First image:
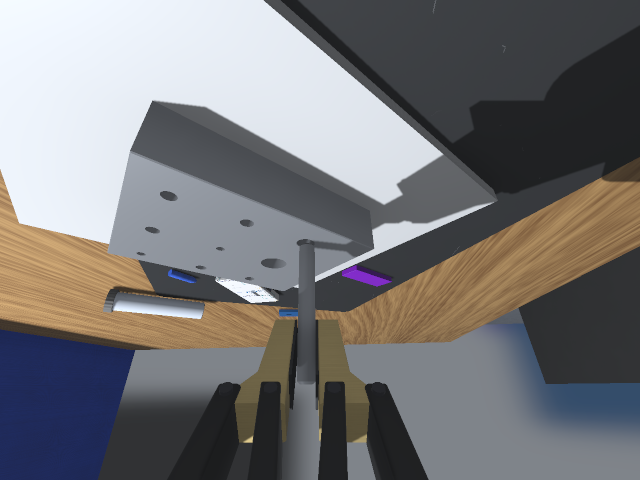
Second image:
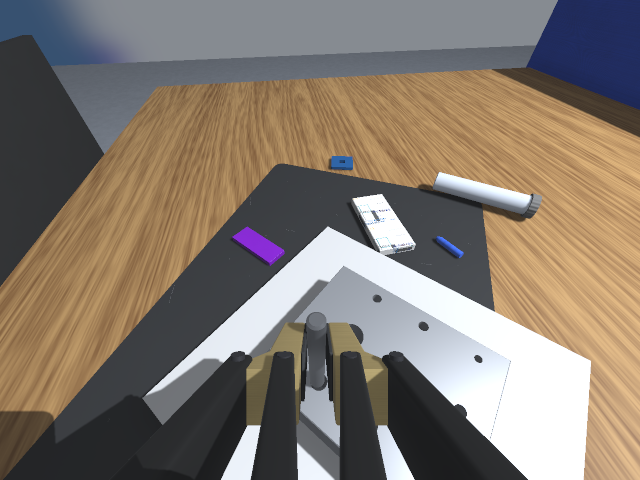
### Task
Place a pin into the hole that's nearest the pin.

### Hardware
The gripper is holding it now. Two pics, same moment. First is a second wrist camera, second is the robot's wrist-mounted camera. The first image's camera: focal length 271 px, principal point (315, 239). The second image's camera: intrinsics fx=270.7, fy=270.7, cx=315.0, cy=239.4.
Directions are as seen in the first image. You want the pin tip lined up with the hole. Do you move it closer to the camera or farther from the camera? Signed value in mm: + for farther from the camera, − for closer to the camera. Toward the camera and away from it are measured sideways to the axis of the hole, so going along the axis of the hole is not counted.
-0.2

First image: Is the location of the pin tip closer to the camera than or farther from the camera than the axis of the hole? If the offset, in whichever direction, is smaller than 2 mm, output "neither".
neither

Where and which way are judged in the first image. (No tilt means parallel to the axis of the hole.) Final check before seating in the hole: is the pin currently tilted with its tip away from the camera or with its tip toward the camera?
It is tilted with its tip 2° toward the camera.

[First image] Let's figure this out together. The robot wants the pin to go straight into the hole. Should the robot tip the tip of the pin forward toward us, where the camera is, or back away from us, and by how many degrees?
Back away from us, 2 degrees.

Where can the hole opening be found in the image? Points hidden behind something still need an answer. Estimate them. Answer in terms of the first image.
(305, 243)

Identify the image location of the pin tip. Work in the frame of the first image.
(307, 245)

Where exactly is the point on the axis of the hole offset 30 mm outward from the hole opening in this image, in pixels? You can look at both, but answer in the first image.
(304, 293)

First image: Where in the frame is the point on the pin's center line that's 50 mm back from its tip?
(306, 335)

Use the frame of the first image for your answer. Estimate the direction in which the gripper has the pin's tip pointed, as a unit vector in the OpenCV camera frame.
[-0.01, -0.90, 0.44]

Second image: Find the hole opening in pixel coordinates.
(318, 381)

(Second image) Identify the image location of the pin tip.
(317, 380)

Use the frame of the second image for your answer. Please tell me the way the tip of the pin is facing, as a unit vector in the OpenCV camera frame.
[0.01, 0.72, 0.69]

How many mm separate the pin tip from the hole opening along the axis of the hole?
1.2 mm

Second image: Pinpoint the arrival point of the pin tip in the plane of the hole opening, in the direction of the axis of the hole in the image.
(317, 380)

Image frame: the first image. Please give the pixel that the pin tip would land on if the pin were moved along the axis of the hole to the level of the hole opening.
(307, 243)

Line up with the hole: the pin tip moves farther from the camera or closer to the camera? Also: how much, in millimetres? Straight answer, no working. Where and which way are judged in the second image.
closer, 0.2 mm

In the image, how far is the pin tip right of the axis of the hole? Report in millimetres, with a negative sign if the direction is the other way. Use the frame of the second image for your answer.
-0.9

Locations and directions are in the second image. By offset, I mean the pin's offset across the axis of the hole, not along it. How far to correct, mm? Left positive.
-0.9 mm
